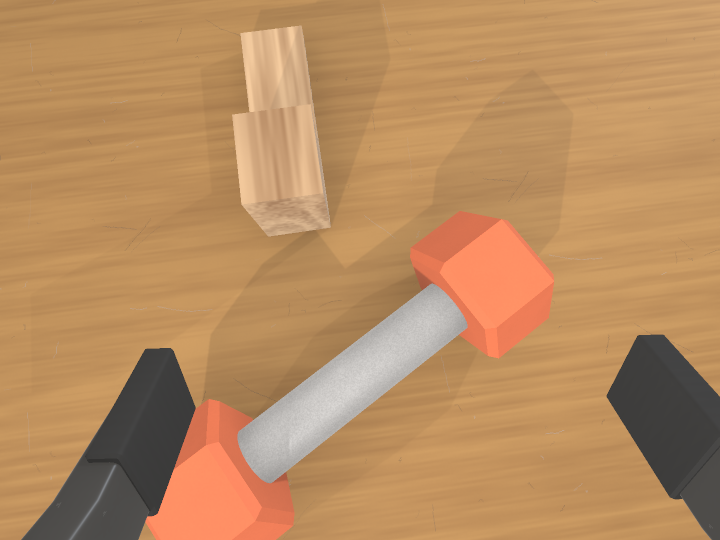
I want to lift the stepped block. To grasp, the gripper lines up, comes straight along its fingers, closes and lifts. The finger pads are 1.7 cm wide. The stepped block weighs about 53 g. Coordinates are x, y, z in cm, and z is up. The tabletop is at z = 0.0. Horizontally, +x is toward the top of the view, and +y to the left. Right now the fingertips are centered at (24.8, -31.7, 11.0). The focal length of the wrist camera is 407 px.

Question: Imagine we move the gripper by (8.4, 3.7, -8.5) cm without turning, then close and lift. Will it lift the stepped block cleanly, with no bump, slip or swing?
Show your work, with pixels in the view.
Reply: Open fingertips: (196, 173) and (402, 168)
Their height above the table: 2.5 cm
Way in: clear.
The fingers overlap it by 3.3 cm from their tips.
Width at the pads: 3.5 cm
Once gripped, the pads press on it head-on.
Weight: about 53 g
Center of mass: (285, 149)
The pads can hold that.
Answer: Yes.
